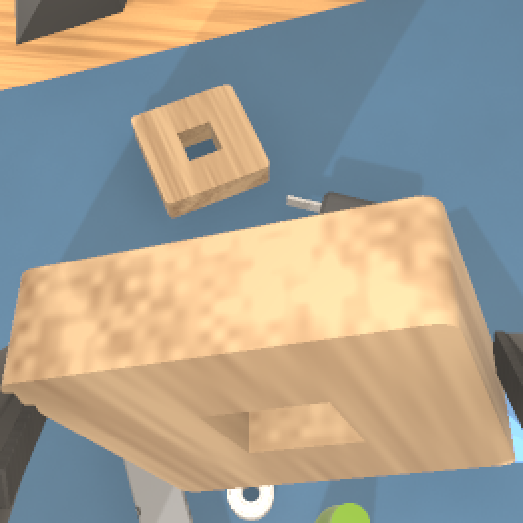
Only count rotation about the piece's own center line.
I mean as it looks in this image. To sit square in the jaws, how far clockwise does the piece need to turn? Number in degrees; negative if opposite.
20
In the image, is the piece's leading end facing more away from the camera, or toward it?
Away
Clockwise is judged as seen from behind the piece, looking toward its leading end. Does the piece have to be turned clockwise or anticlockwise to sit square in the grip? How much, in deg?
Clockwise, 20°
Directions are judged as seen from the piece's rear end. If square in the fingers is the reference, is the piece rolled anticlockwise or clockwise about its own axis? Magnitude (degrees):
Anticlockwise, 20°
